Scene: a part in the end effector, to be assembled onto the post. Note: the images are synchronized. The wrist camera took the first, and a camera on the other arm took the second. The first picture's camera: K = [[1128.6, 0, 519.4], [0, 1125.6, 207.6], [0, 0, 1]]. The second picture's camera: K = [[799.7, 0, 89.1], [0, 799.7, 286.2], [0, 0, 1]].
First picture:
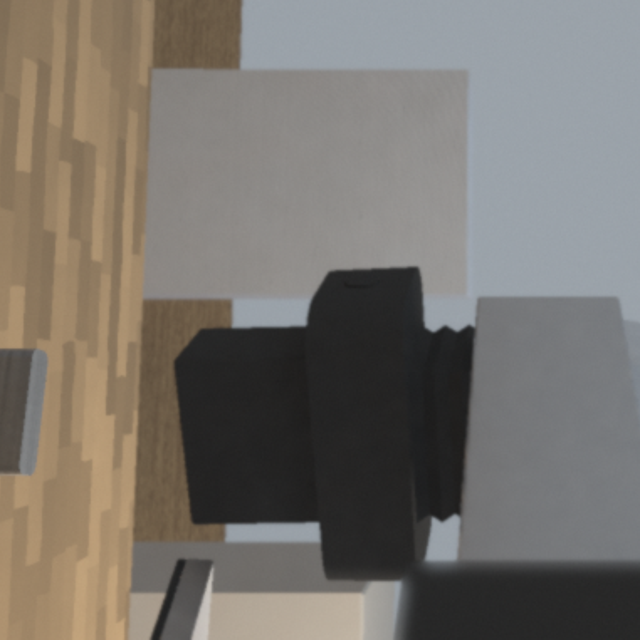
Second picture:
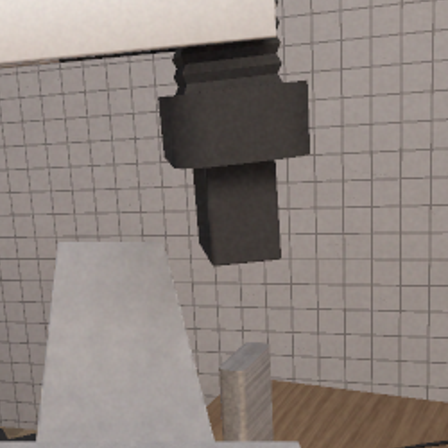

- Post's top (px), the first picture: (34, 411)
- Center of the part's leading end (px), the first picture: (196, 424)
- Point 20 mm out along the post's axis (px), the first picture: (165, 411)
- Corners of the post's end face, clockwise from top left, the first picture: (33, 347), (49, 352), (34, 476), (18, 474)
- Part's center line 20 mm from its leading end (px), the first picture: (326, 422)
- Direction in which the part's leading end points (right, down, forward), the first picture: [-1.00, 0.02, 0.03]
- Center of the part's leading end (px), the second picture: (237, 250)
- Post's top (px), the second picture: (245, 355)
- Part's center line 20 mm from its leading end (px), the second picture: (230, 158)
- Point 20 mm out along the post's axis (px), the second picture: (241, 270)
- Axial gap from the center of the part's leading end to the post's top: 24.8 mm
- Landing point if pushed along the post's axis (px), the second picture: (242, 358)
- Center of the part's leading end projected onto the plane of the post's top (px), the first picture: (32, 424)
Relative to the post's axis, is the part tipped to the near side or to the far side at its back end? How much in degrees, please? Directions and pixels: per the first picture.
2 degrees to the near side
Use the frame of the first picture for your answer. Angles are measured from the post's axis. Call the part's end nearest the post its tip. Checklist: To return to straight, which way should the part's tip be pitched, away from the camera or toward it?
The tip should be pitched 2° toward the camera.
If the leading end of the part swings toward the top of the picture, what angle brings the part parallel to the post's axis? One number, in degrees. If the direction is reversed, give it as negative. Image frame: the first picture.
1
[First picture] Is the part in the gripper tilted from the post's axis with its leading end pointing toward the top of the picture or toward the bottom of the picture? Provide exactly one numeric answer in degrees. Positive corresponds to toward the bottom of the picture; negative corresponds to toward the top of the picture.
1
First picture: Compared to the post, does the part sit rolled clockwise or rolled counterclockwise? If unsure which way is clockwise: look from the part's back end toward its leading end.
Counterclockwise
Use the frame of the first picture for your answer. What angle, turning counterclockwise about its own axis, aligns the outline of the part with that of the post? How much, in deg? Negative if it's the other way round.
-30
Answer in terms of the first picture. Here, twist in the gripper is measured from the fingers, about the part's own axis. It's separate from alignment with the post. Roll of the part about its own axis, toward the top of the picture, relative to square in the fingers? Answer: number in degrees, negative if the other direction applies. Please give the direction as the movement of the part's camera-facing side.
9
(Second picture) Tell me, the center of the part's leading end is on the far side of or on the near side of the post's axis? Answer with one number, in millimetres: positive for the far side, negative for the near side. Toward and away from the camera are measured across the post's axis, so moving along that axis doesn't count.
-1.9
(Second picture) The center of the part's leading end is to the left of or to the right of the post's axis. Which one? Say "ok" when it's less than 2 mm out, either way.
ok
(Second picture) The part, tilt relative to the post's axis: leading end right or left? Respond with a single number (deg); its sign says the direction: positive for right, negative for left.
2
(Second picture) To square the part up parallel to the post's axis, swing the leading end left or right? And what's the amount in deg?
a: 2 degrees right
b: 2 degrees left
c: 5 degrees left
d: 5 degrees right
b
